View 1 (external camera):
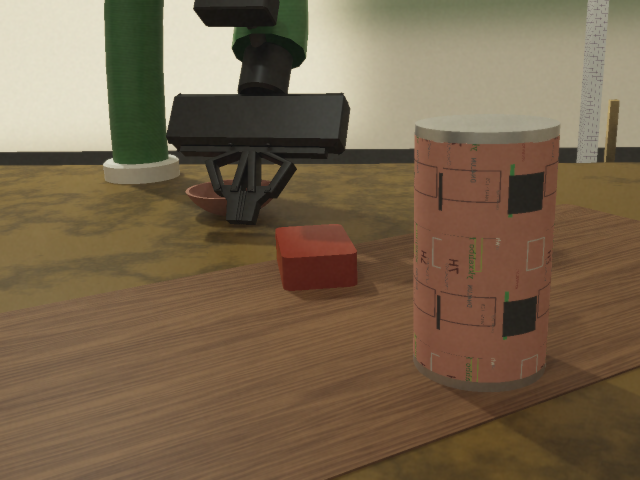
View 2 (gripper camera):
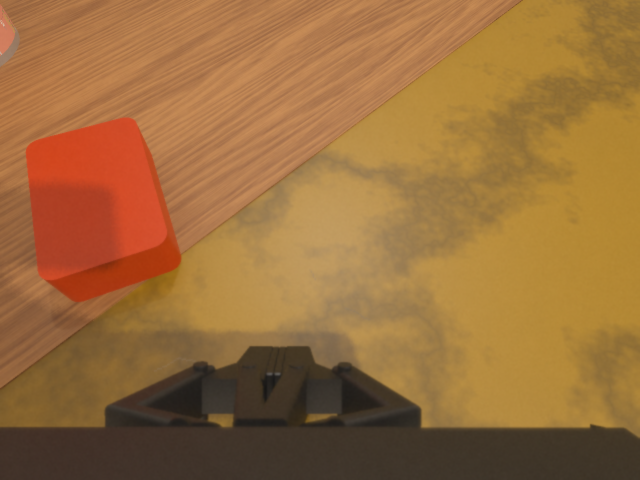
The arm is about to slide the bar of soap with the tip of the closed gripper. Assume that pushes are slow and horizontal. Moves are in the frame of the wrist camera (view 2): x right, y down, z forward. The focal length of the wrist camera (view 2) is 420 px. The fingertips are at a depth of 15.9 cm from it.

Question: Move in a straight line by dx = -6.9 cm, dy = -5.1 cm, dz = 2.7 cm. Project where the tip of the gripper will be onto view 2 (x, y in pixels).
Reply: (131, 227)

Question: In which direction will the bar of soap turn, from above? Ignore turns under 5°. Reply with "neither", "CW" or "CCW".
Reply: neither
